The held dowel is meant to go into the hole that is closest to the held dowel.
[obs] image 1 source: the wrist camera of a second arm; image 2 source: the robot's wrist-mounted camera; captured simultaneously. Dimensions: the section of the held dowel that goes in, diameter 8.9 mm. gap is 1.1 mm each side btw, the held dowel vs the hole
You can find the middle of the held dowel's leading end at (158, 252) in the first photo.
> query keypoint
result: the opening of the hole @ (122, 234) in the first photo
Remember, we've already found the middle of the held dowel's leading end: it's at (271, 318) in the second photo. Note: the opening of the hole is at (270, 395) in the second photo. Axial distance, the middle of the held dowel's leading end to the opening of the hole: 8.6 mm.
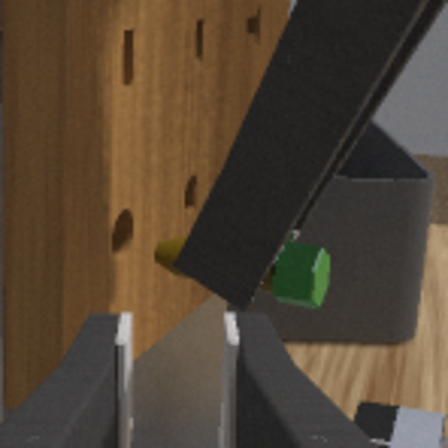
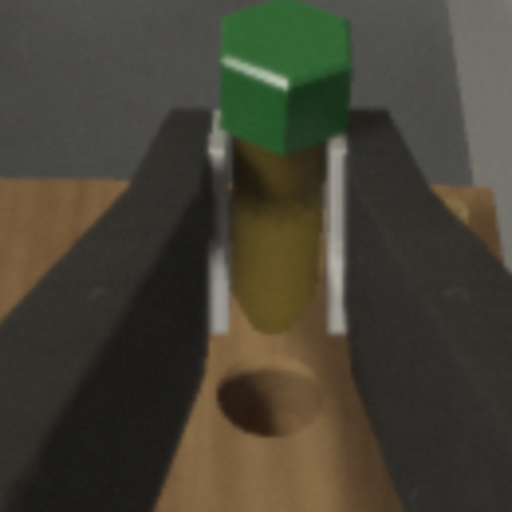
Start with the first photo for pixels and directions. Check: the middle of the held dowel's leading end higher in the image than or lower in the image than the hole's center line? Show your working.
Tip at (158, 252), hole at (122, 234)
Gap along the axis ≈ 8.6 mm
Pushed straight in, it lands at (122, 246)
Its miss has a component of 11.7 px down in the image
Scale that way ≈ 4.61 px/mm
Offset = 11.7 / 4.61 = 2.5 mm
So: Lower
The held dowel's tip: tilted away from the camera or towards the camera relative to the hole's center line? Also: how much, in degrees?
Away, 1 deg
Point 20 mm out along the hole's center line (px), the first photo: (208, 248)
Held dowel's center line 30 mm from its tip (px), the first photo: (292, 273)
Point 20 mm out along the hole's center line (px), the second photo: (275, 256)
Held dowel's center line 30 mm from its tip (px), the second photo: (283, 92)
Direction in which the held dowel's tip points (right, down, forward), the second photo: [-0.04, 0.79, 0.61]
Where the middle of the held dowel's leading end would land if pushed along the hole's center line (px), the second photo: (269, 375)
